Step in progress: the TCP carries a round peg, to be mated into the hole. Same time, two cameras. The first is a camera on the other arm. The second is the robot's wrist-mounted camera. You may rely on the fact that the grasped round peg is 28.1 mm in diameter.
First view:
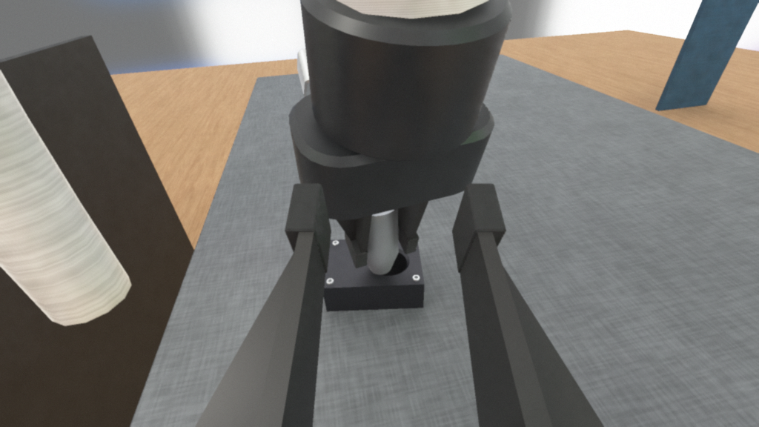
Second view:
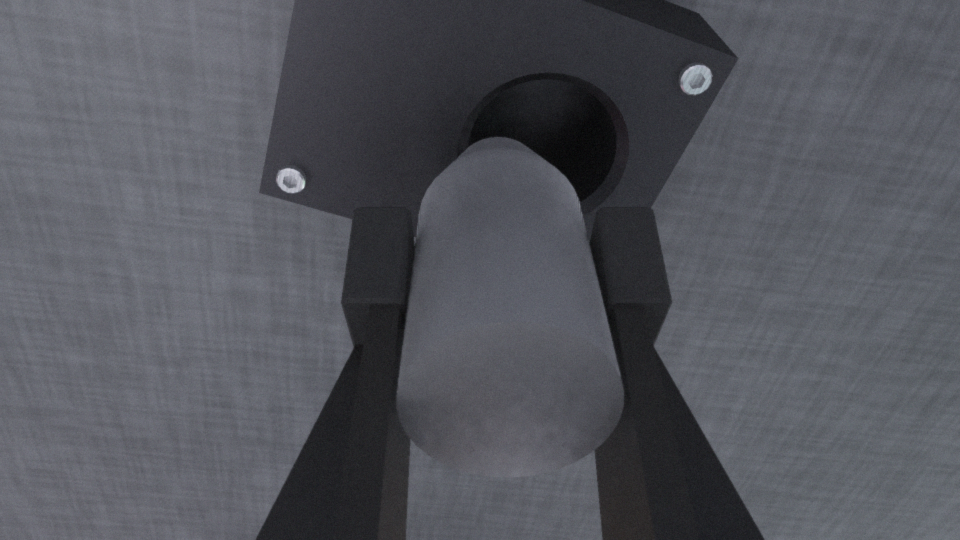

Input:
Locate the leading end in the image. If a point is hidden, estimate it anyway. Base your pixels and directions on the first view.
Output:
(380, 266)
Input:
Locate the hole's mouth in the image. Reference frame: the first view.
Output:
(388, 260)
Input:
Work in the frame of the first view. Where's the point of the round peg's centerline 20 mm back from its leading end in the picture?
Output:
(379, 247)
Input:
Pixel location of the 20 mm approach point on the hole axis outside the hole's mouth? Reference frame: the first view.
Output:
(388, 241)
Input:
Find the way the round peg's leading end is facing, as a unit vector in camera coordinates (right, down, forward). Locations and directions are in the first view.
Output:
[0.04, 0.81, 0.58]
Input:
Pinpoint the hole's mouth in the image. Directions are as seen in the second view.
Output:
(542, 155)
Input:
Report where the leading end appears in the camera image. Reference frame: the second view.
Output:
(497, 176)
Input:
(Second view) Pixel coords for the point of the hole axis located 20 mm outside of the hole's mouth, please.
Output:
(552, 212)
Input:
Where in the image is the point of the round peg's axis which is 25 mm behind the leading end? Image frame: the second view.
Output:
(501, 251)
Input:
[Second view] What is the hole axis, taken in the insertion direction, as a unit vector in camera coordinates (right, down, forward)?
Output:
[0.00, -0.60, 0.80]
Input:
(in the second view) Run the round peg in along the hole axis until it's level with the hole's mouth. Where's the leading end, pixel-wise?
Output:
(497, 175)
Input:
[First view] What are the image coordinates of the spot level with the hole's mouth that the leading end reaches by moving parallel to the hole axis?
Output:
(380, 267)
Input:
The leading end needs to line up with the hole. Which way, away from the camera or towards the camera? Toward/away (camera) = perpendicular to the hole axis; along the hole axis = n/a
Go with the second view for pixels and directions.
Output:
Towards
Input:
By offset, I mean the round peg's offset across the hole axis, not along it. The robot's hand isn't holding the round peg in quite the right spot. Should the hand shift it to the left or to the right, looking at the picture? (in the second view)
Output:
It should shift it to the right.
